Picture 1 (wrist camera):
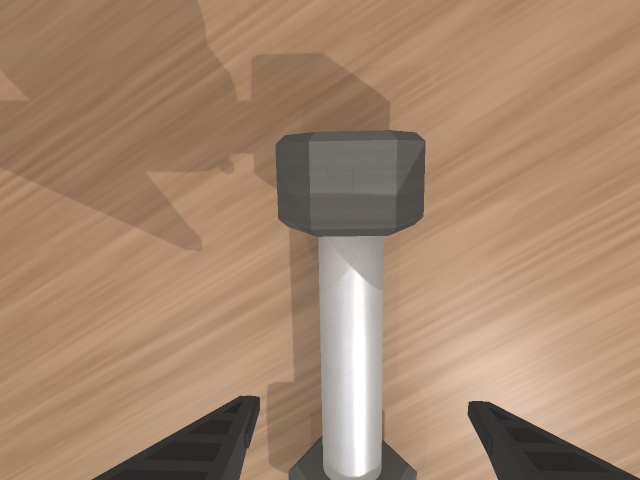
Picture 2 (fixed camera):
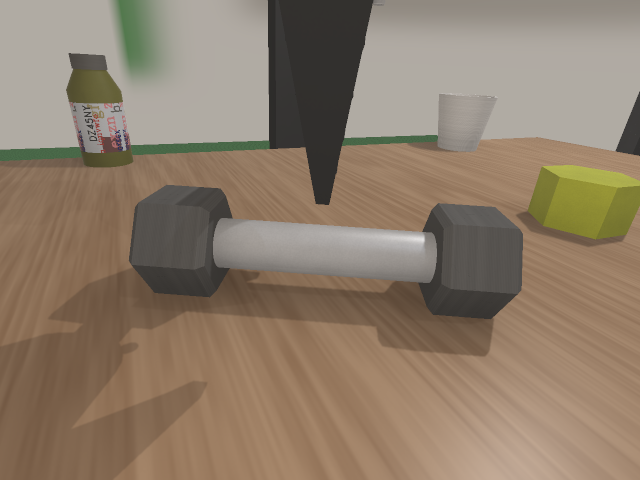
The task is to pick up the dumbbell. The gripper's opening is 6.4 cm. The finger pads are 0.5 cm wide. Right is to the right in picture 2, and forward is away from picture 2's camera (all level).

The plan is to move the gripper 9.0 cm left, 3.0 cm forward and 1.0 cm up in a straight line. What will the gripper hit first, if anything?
Nothing
